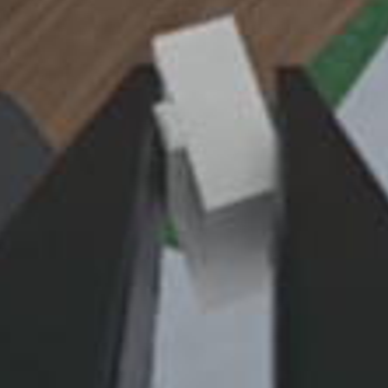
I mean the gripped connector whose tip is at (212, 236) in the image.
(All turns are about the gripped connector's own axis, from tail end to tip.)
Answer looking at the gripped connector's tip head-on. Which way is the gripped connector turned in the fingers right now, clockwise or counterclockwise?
clockwise
